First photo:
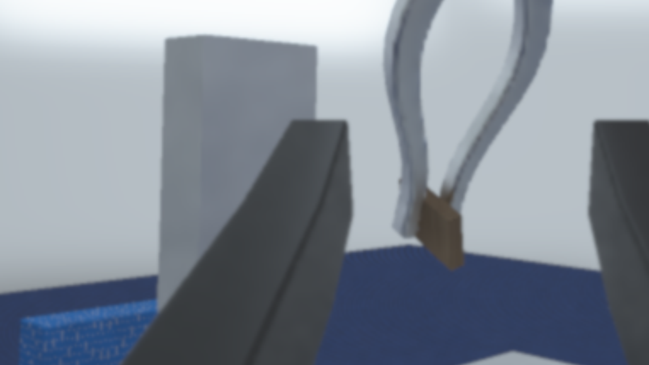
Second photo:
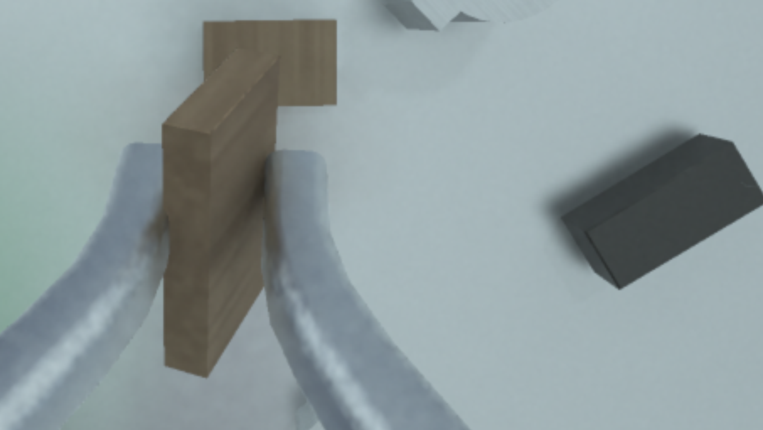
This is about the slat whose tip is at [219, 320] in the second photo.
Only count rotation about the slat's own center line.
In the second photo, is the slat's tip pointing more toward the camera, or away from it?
away
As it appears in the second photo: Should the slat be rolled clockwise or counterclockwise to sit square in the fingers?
counterclockwise
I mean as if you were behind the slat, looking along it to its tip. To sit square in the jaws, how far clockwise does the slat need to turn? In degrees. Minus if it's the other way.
-19
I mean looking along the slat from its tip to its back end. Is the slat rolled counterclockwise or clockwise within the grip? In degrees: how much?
counterclockwise, 19°
